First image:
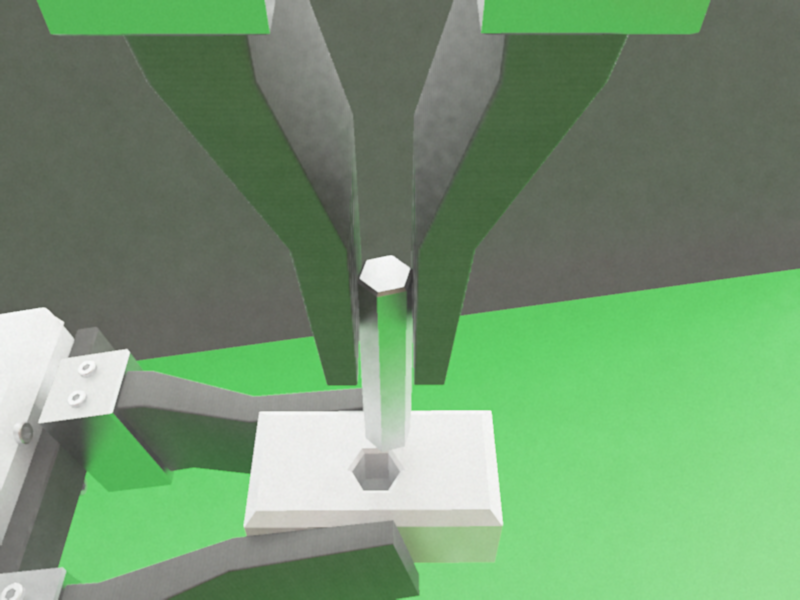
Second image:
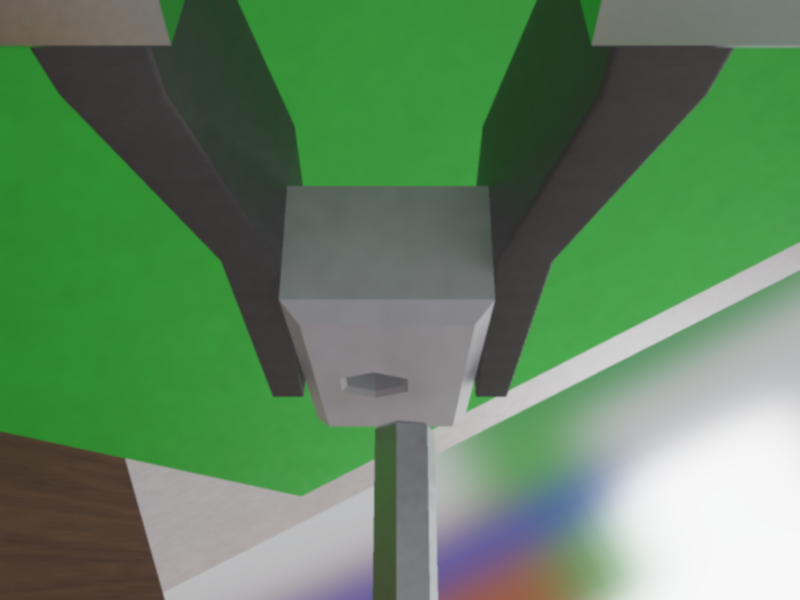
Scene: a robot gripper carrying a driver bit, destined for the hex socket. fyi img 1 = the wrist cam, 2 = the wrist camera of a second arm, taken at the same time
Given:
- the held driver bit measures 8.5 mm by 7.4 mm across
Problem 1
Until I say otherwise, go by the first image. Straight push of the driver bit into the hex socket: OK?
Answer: Not yet. Roll the driver bit 16 degrees clockwise, as seen from its rear end. Shift the driver bit 2.4 mm left and 4.2 mm towards the camera. Then slide it straight in.
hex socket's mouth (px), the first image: (376, 469)
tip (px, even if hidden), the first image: (388, 434)
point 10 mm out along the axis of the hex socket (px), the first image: (374, 440)
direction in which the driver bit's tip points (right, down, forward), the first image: [0.00, 0.67, 0.74]
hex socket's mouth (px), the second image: (374, 385)
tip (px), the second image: (405, 427)
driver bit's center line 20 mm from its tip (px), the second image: (405, 580)
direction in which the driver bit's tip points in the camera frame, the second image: [0.00, -0.90, 0.43]
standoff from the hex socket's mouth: 5.4 mm
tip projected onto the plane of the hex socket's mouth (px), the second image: (404, 390)
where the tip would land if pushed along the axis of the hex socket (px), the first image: (388, 449)
